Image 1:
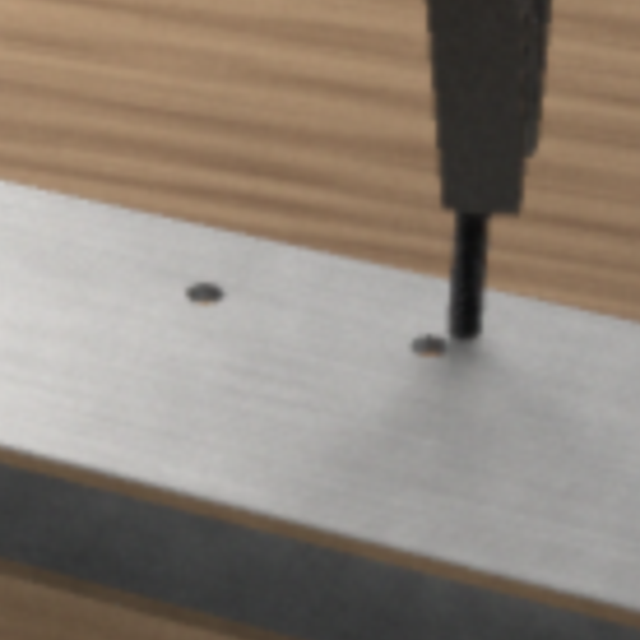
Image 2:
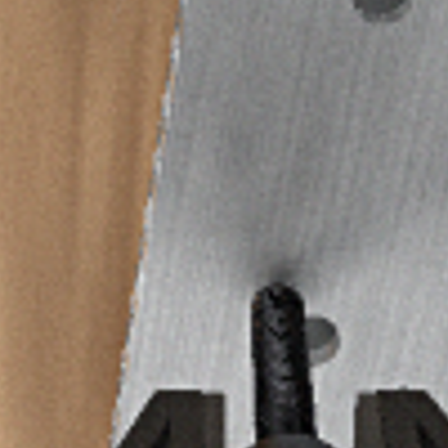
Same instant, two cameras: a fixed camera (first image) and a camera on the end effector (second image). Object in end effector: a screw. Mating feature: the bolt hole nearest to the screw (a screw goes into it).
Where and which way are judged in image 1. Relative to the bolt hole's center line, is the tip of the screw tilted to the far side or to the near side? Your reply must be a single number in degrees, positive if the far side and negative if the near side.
0

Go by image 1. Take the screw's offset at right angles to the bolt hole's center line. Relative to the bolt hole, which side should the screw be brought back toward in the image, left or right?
Left

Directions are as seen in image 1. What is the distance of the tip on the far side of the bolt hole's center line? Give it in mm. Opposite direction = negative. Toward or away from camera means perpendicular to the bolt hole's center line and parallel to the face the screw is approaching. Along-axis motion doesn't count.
3.2

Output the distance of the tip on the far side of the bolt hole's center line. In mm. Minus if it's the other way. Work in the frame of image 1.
3.2
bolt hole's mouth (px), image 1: (430, 346)
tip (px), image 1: (464, 331)
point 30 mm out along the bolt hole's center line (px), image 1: (440, 196)
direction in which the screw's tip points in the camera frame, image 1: [0.06, 0.79, 0.61]
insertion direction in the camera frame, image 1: [0.06, 0.79, 0.61]
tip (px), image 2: (277, 307)
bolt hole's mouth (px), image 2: (310, 341)
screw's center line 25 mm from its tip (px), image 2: (285, 429)
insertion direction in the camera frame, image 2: [0.00, -0.30, 0.95]
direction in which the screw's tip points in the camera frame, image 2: [0.00, -0.30, 0.95]
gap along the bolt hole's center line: 1.1 mm
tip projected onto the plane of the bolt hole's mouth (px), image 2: (277, 302)
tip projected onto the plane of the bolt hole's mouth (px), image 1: (463, 337)
